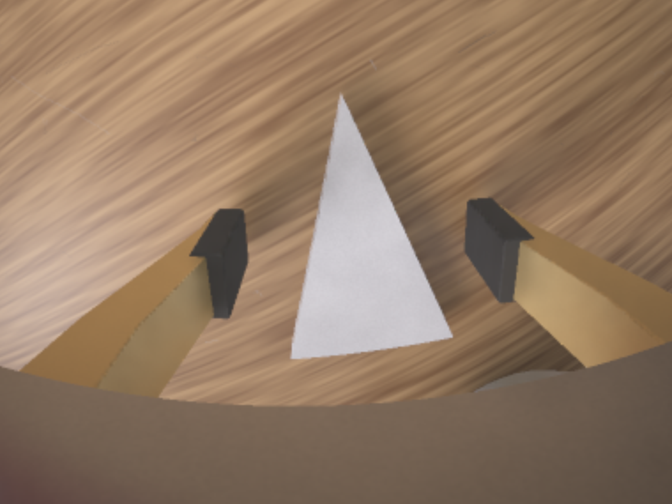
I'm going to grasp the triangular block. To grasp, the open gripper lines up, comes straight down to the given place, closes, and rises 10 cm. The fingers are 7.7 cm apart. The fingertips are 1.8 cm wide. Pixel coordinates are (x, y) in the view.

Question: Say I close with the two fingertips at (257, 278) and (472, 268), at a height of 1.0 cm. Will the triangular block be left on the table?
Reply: No.
